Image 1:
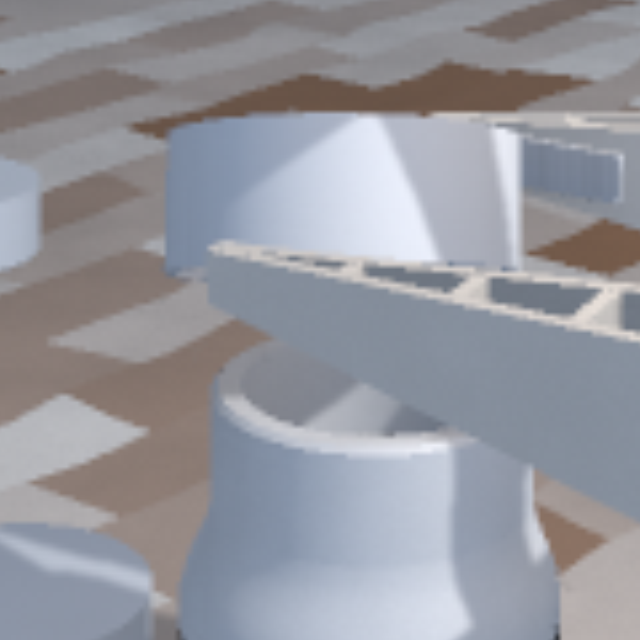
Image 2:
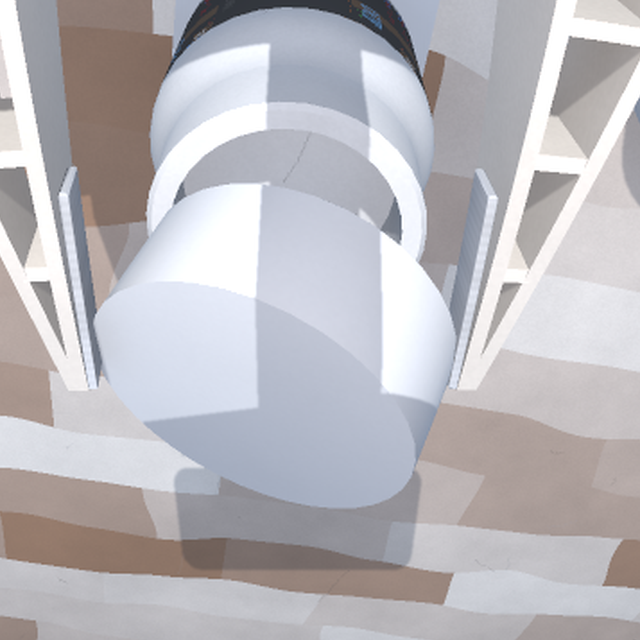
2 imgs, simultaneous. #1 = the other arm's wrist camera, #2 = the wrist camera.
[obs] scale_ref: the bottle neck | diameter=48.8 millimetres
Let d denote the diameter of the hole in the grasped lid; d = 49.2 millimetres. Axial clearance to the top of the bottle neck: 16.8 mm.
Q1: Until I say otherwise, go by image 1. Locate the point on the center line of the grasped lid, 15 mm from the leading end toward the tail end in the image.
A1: (345, 174)

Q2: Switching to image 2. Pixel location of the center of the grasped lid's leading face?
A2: (298, 310)

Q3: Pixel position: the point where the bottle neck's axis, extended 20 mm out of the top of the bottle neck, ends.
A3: (281, 301)

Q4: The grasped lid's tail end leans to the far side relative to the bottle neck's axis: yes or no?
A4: Yes

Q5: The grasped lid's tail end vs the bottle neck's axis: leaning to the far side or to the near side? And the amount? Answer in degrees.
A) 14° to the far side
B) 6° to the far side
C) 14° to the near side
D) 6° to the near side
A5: A

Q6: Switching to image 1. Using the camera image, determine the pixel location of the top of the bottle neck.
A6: (375, 381)

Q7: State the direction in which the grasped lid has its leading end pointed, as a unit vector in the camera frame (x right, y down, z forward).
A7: [0.00, 0.98, -0.17]

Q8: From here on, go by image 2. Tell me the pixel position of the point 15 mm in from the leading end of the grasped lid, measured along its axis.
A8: (261, 381)

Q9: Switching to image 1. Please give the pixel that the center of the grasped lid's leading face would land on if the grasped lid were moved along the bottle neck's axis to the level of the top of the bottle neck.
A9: (341, 382)

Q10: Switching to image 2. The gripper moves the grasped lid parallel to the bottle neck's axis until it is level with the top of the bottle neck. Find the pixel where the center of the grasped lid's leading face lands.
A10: (301, 252)

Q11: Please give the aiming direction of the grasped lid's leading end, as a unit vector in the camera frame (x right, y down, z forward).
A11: [0.42, -0.82, 0.39]

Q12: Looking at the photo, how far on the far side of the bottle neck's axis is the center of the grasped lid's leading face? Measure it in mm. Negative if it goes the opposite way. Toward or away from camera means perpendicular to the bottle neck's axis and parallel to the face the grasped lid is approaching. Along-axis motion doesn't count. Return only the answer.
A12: 4

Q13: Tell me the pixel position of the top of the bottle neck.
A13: (285, 232)

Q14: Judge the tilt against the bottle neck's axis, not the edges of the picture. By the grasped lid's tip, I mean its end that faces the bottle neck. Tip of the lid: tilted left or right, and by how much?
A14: Right by 20°

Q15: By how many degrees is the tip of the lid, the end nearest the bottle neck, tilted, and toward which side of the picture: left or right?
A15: 20° to the right

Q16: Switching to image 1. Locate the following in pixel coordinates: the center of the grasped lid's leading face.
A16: (343, 275)

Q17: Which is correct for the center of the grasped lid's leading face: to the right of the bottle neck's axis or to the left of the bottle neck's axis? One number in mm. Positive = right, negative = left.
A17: -5

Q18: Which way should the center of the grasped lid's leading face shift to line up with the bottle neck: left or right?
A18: Right
